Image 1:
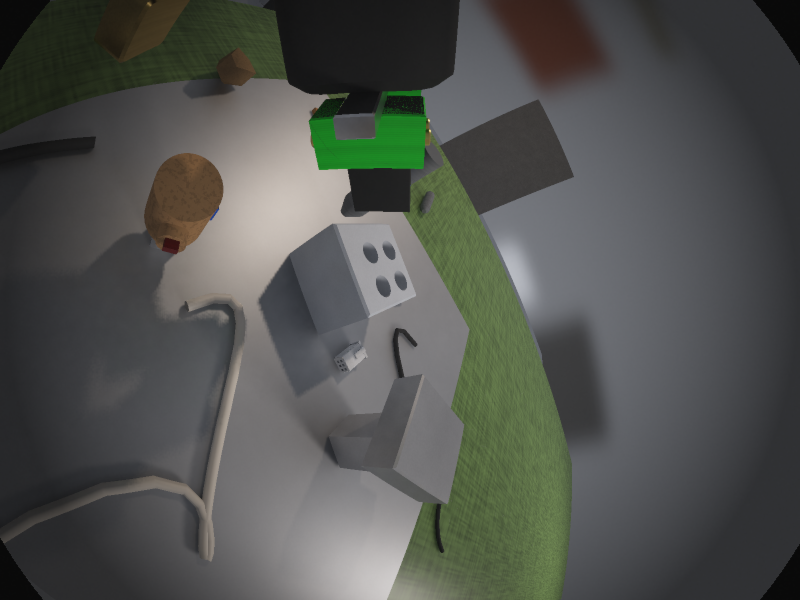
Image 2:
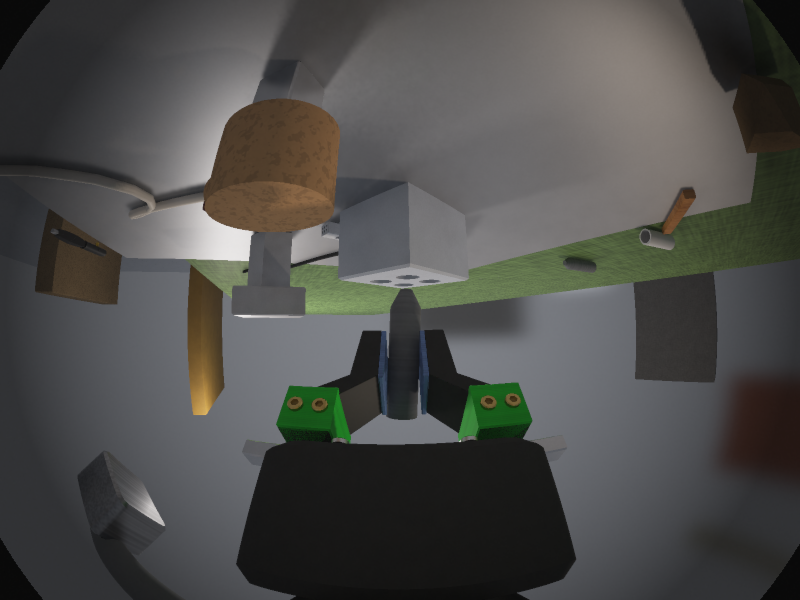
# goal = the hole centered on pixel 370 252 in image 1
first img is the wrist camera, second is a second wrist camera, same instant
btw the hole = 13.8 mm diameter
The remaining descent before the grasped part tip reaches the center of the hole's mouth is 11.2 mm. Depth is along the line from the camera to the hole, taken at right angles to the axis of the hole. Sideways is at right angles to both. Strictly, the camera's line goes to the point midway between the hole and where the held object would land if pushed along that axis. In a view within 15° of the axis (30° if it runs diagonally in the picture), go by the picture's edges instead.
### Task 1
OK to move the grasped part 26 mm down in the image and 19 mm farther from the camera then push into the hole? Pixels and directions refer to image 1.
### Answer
Not yet. Swing the grasped part's tail end 2 degrees down in the image and 5 degrees farther from the camera, pivoting on its tip. Then make that move, and guide it straight in.
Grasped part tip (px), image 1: (344, 212)
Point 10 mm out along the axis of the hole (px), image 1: (383, 246)
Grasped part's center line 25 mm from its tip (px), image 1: (379, 187)
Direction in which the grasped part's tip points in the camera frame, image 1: [-0.75, 0.27, 0.60]
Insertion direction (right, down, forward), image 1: [-0.80, 0.28, 0.53]
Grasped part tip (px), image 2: (406, 289)
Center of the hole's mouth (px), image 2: (407, 277)
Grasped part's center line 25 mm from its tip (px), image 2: (404, 346)
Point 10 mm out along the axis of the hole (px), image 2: (408, 295)
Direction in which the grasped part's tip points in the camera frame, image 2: [0.04, -0.99, 0.16]
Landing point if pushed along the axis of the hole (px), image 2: (405, 265)
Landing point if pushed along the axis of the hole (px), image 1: (330, 222)
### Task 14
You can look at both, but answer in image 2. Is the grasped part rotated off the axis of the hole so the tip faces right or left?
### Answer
Right
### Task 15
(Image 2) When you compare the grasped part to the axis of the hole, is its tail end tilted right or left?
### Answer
Left
